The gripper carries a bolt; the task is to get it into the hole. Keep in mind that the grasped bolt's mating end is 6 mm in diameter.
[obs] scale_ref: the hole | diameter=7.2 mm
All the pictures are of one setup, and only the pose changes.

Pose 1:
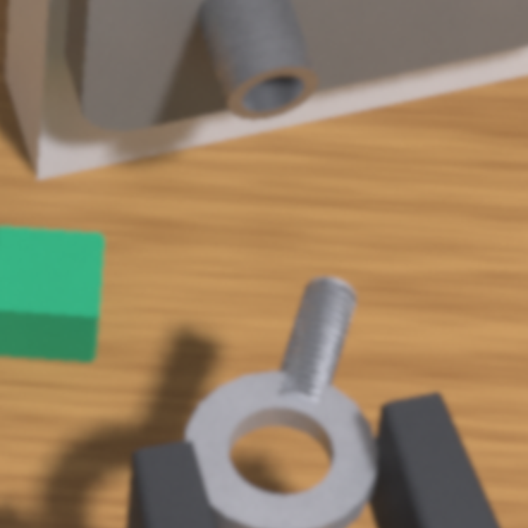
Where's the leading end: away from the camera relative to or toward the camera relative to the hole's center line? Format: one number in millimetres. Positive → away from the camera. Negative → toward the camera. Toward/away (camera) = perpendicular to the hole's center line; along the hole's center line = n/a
0.8
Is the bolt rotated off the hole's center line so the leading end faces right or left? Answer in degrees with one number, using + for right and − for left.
28
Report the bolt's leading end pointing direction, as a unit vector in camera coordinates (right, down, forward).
[0.29, -0.79, 0.54]

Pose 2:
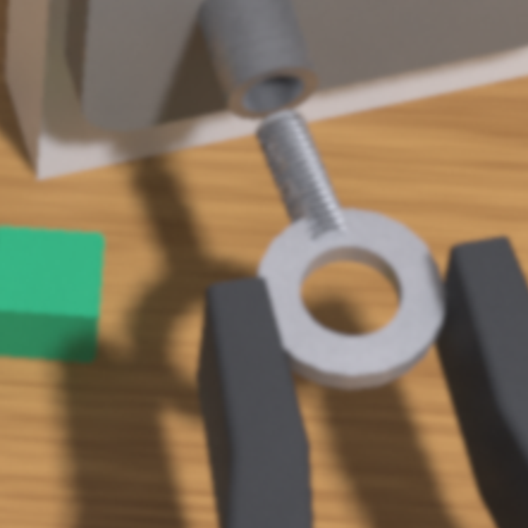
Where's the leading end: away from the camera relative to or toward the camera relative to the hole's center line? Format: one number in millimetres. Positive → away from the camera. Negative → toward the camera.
1.5
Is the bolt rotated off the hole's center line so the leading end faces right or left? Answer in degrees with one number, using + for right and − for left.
-3
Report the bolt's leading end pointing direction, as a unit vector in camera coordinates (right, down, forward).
[-0.29, -0.86, 0.42]

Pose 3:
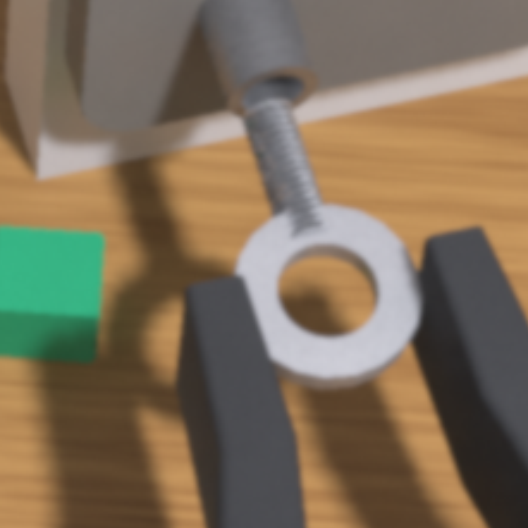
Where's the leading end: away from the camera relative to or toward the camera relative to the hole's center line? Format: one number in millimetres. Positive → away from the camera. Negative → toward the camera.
-1.0
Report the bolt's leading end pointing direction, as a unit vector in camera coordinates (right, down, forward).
[-0.25, -0.90, 0.35]

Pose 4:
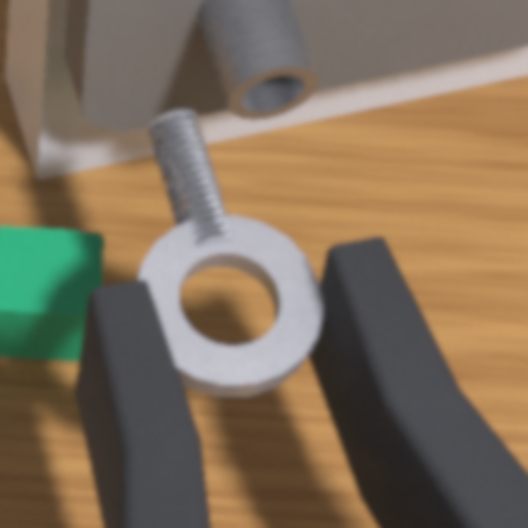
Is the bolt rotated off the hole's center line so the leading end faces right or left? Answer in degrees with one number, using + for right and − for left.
2
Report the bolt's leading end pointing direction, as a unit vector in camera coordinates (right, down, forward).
[-0.23, -0.90, 0.37]

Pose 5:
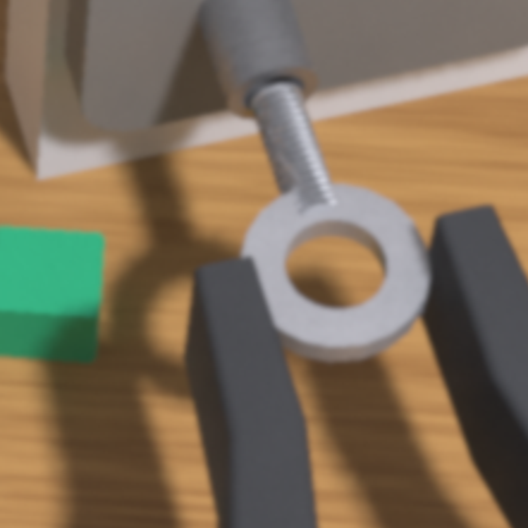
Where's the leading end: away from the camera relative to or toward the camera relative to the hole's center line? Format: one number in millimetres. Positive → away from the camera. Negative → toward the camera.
0.0
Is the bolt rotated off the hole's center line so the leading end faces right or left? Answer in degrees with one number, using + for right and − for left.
0
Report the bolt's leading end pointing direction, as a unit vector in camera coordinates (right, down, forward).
[-0.24, -0.86, 0.45]

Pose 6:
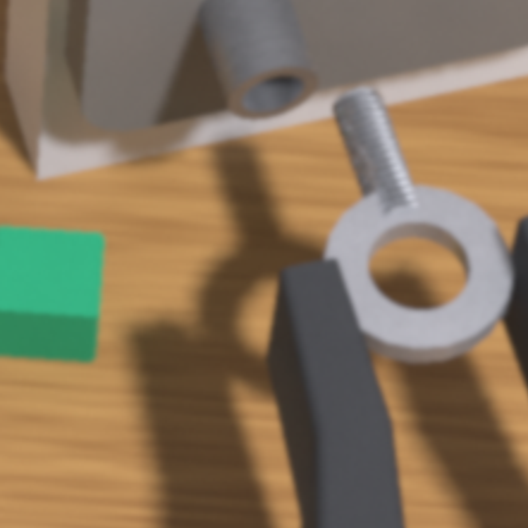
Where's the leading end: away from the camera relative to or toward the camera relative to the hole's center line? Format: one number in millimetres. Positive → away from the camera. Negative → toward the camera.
5.0
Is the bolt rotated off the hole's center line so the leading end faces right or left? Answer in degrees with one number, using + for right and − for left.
0
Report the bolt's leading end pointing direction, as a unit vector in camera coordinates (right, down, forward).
[-0.24, -0.86, 0.45]

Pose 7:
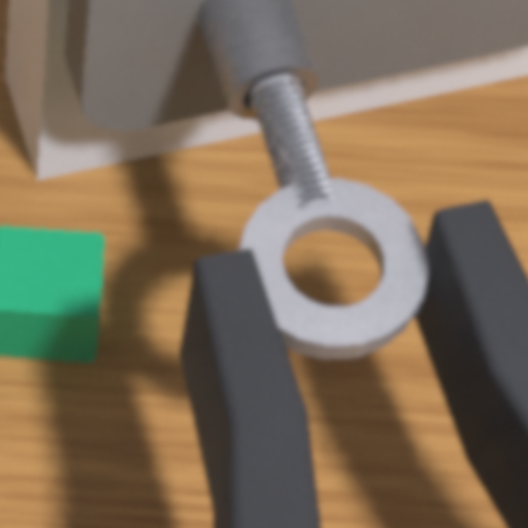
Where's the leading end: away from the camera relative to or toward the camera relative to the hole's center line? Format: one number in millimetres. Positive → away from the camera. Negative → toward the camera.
-1.6
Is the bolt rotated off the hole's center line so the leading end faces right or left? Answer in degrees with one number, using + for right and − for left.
1
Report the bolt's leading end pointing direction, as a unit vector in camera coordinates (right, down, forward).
[-0.23, -0.88, 0.40]

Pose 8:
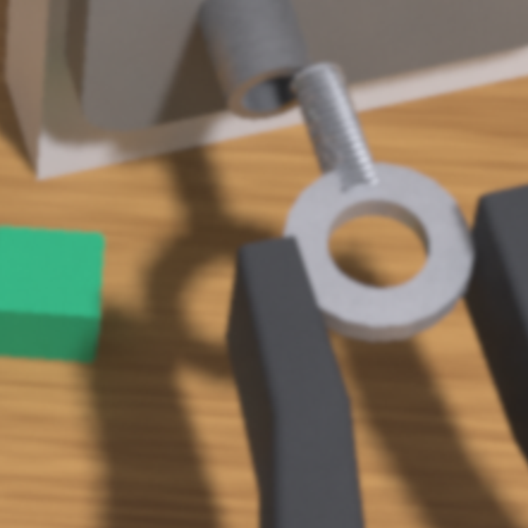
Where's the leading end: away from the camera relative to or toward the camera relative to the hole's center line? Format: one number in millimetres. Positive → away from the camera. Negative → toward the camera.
-0.5
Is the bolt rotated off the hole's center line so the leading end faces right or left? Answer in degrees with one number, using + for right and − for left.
0
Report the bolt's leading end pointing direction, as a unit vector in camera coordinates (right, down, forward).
[-0.24, -0.86, 0.45]
